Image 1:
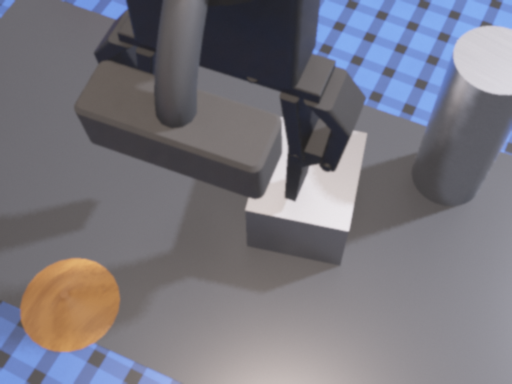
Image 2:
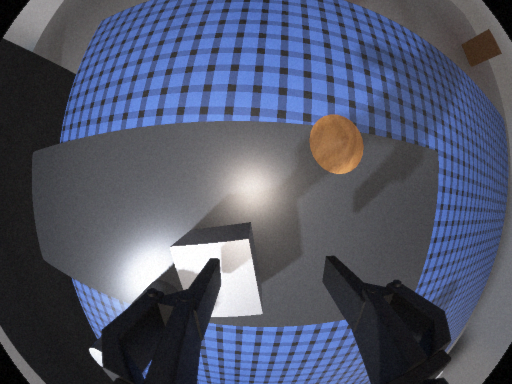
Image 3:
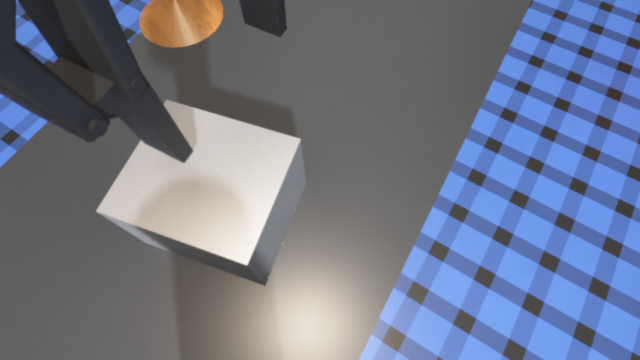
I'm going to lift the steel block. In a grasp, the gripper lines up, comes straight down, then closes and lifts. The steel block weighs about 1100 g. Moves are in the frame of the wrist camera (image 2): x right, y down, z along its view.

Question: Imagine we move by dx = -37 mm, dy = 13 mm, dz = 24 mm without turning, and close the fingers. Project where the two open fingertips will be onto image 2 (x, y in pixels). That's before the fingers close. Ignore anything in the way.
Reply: [181, 270] and [264, 274]

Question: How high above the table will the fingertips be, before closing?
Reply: 27 mm

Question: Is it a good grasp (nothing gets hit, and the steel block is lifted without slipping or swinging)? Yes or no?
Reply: Yes

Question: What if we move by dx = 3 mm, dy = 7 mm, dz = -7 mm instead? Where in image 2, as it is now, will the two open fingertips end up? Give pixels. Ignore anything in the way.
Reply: [225, 287] and [331, 283]
